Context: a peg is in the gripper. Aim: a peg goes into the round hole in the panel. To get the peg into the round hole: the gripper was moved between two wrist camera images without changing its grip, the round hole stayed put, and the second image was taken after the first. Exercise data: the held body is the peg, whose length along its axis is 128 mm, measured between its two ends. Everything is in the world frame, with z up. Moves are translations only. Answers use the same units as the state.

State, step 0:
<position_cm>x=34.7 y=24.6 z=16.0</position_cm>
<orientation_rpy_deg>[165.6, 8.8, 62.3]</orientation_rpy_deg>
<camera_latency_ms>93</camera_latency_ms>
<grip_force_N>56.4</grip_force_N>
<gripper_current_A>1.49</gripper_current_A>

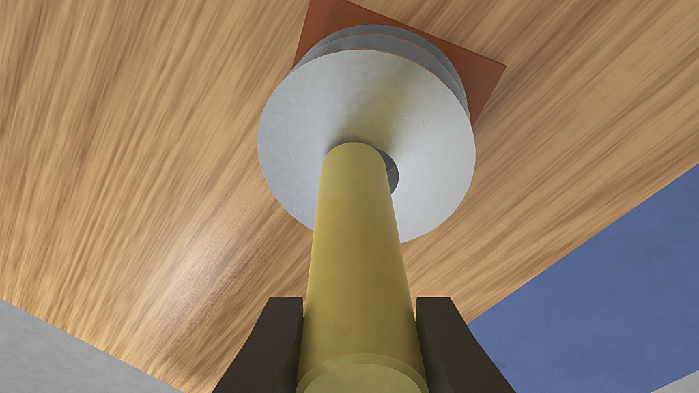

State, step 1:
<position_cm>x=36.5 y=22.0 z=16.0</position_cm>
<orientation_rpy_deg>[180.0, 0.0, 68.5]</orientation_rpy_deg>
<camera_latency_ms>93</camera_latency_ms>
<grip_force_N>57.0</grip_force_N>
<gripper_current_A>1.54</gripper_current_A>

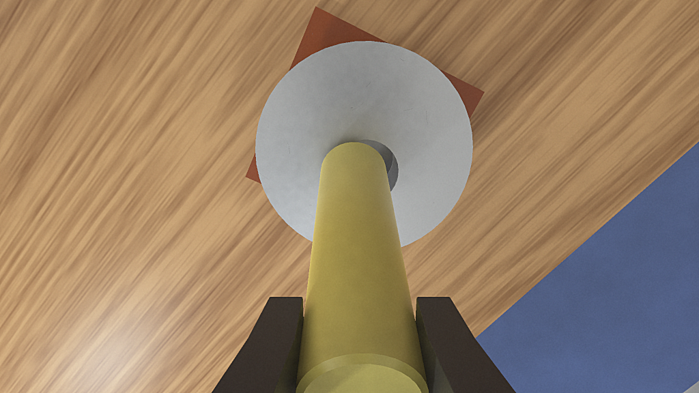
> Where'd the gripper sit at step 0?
x=34.7 y=24.6 z=16.0
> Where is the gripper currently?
x=36.5 y=22.0 z=16.0
